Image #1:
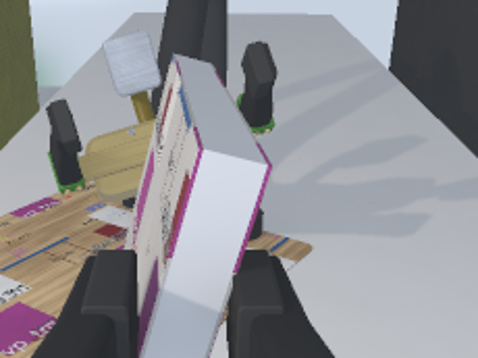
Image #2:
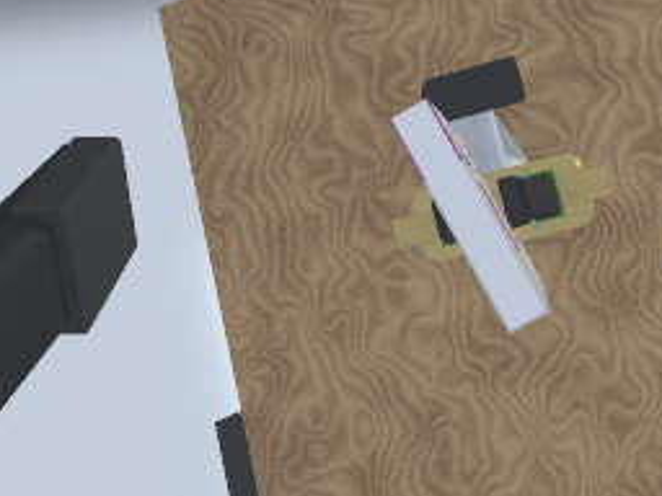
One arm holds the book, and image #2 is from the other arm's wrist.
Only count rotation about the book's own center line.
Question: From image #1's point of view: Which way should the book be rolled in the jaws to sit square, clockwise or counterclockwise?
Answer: Counterclockwise
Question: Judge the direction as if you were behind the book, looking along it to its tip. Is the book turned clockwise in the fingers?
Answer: Yes
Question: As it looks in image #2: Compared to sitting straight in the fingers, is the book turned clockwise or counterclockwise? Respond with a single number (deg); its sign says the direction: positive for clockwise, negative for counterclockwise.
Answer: -15
